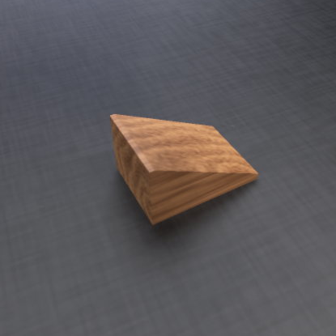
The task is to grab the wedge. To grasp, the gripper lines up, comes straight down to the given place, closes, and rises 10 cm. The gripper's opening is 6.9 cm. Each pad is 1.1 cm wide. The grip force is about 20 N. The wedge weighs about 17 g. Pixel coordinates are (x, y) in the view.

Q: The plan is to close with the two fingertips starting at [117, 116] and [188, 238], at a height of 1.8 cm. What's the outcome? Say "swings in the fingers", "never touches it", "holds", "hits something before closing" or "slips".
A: holds
